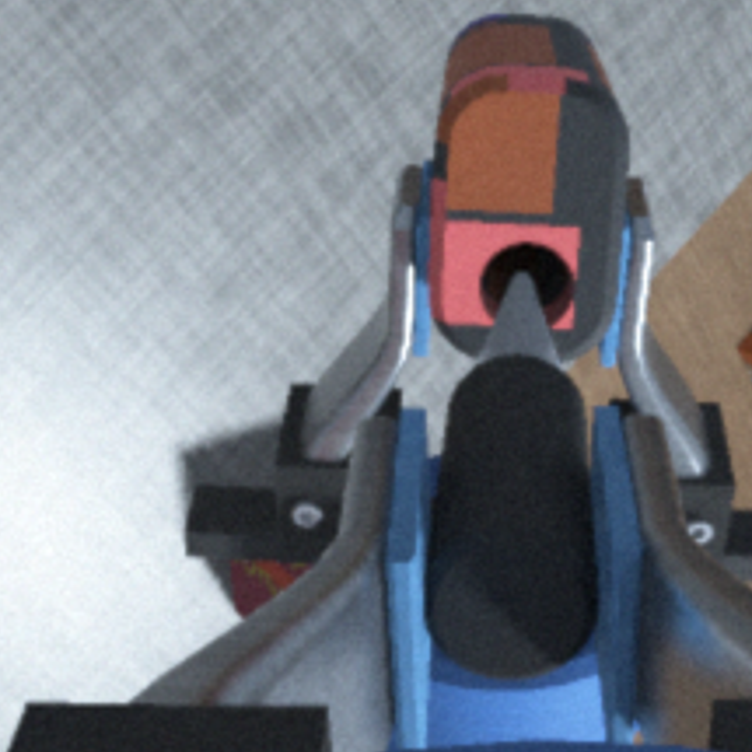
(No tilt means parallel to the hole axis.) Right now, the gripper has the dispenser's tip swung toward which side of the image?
Right

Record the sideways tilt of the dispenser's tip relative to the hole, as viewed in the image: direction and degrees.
Right, 2°

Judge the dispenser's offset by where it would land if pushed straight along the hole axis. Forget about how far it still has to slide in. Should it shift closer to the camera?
No

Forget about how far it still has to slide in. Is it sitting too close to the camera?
Yes
